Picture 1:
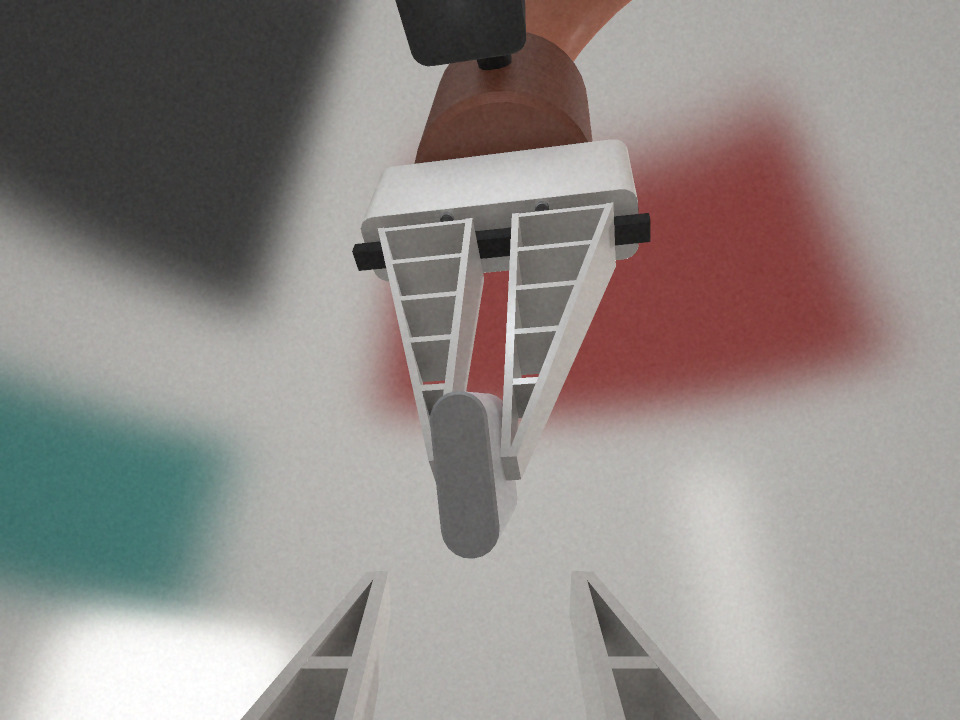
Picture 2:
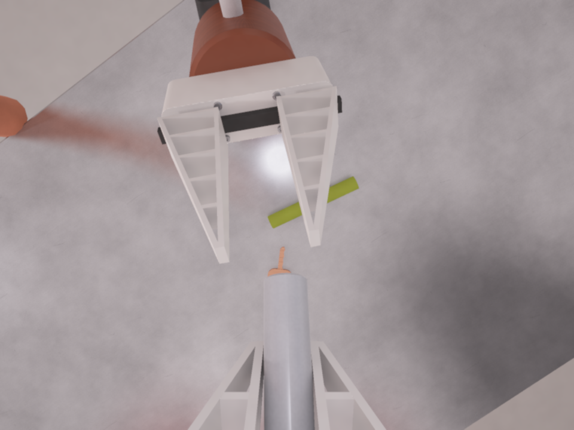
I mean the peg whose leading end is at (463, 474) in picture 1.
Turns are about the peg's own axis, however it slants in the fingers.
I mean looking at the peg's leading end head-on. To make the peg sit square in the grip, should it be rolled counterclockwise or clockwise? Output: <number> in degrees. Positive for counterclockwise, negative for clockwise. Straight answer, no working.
-3
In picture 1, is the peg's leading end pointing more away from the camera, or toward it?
Toward
